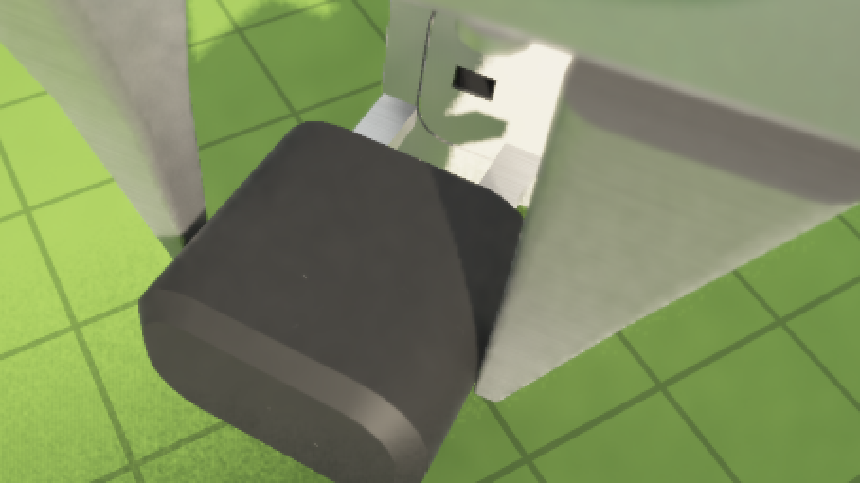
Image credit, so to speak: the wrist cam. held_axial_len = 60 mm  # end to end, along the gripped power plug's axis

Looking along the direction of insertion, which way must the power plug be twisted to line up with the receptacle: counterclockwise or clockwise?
clockwise

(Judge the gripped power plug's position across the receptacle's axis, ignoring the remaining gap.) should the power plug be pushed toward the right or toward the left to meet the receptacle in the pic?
toward the right

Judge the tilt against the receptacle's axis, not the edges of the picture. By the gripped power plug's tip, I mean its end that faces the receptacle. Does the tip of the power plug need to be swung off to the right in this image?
No.

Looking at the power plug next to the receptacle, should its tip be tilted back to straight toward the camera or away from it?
Its tip should be tilted back toward the camera.

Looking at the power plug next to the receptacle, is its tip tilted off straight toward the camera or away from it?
Its tip is tilted off away from the camera.

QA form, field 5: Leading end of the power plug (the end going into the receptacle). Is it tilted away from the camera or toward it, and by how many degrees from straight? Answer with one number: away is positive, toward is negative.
4°
